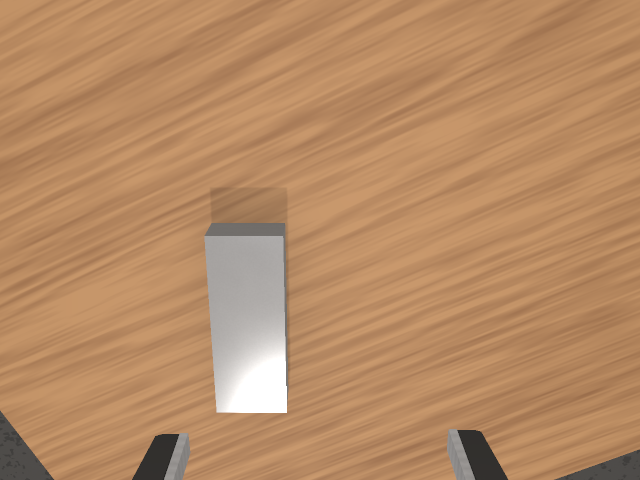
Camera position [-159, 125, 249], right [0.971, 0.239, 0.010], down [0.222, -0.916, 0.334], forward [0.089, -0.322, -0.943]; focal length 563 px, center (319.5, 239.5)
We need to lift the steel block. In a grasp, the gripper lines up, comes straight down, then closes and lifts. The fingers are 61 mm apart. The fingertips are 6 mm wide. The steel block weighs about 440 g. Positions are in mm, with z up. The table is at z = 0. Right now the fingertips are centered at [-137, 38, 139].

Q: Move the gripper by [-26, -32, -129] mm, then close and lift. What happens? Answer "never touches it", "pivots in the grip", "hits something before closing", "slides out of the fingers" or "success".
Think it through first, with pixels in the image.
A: Open fingertips: [181, 300] and [312, 298]
Their height above the table: 9 mm
Way in: clear.
The fingers overlap it by 9 mm from their tips.
Width at the pads: 33 mm
Once gripped, the pads press on it head-on.
Weight: about 440 g
Center of mass: [250, 320], 11 mm horizontally from the middle of where it's gripped
The pads can hold that.
Answer: success
